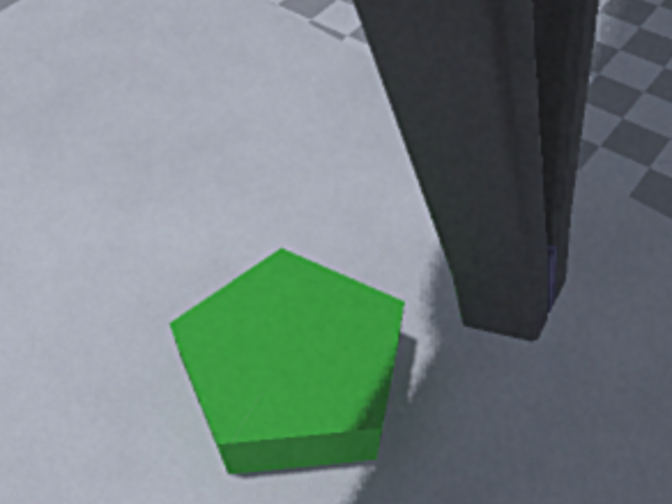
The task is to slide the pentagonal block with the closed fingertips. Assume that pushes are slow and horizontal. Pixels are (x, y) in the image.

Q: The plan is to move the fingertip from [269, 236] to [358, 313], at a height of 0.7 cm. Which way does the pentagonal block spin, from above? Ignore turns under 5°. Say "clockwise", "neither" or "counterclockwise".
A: clockwise
